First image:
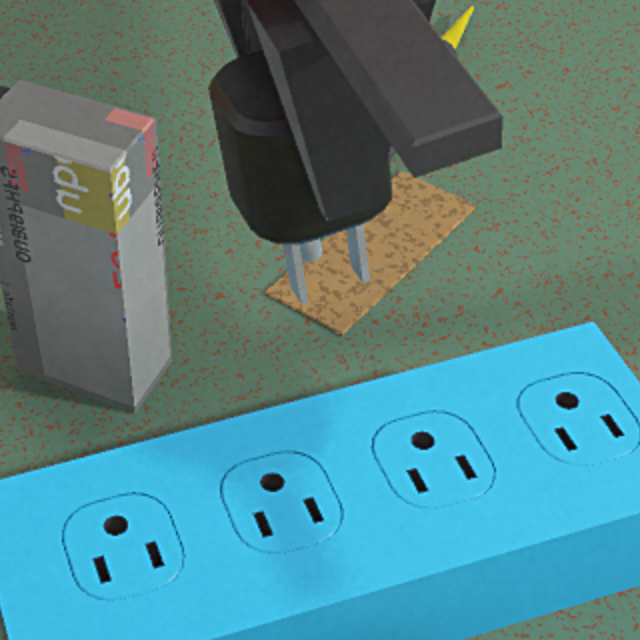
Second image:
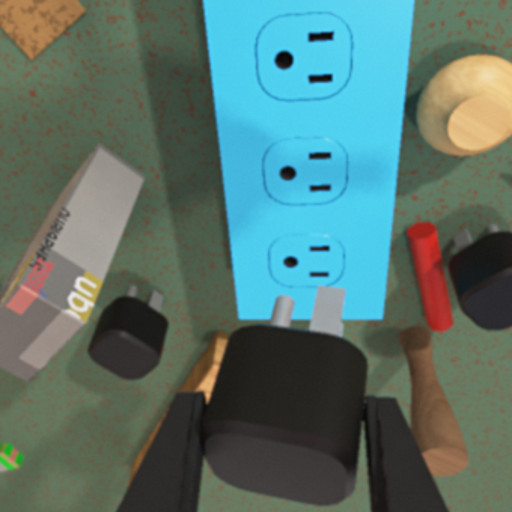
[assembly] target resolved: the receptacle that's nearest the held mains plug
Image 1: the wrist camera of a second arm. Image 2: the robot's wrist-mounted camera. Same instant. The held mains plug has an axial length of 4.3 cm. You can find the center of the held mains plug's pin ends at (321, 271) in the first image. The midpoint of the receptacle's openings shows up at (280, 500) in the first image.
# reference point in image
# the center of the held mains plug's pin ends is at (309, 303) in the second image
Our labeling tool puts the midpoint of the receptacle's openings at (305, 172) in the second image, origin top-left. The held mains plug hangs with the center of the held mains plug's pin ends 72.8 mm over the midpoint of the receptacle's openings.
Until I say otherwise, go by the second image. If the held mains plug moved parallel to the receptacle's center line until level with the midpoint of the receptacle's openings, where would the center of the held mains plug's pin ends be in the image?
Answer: (306, 155)

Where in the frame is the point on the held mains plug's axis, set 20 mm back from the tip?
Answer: (295, 372)

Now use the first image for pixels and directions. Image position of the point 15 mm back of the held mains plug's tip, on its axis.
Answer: (311, 208)

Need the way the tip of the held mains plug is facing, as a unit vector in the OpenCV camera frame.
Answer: [0.20, 0.73, 0.65]

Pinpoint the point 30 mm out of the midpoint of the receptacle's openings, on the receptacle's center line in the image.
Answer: (283, 419)

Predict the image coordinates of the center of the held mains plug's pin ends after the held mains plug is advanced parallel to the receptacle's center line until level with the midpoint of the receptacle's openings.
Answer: (308, 495)

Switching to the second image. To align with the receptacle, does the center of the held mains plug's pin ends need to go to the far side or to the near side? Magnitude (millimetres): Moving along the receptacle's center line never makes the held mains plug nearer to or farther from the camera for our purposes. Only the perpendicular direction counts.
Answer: far side, 7 mm

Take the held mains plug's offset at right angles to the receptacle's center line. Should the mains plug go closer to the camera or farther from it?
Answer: Farther

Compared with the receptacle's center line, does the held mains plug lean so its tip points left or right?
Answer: right

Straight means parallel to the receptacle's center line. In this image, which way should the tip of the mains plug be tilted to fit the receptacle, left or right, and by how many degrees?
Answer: Left, 10 degrees

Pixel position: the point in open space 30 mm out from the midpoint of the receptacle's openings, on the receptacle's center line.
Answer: (305, 223)

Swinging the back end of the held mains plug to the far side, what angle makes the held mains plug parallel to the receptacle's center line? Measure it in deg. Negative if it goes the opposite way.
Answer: -6

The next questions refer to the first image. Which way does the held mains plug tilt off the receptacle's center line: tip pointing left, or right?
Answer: right

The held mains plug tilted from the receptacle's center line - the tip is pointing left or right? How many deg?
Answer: right, 10°
